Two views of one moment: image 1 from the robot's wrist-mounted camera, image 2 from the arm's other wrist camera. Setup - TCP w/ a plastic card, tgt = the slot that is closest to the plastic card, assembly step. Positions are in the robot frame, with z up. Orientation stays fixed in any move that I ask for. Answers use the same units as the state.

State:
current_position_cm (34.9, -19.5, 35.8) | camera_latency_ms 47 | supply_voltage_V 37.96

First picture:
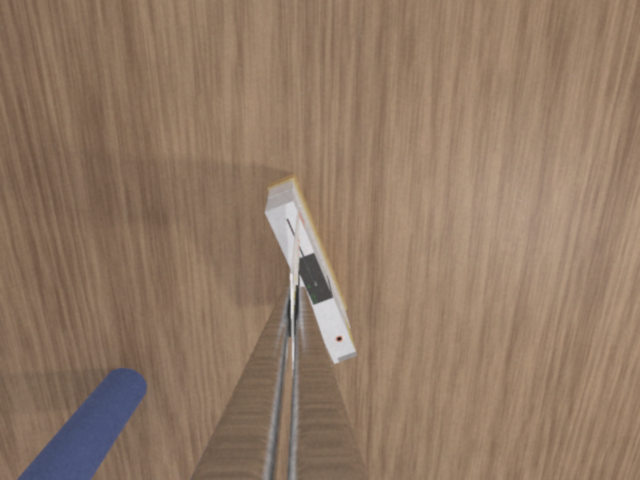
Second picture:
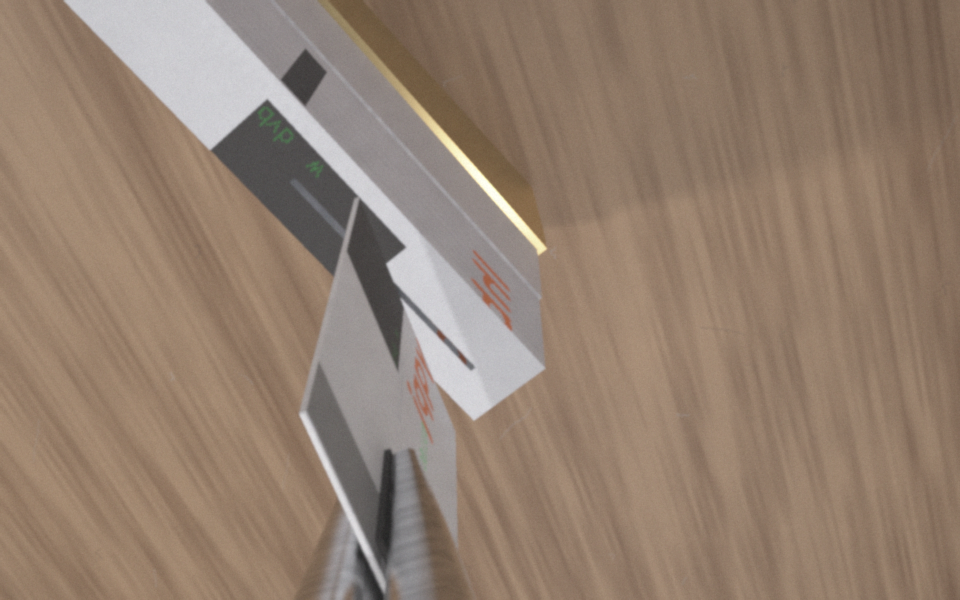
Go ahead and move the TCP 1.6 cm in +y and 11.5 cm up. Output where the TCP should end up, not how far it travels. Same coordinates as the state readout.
(34.9, -17.9, 47.3)
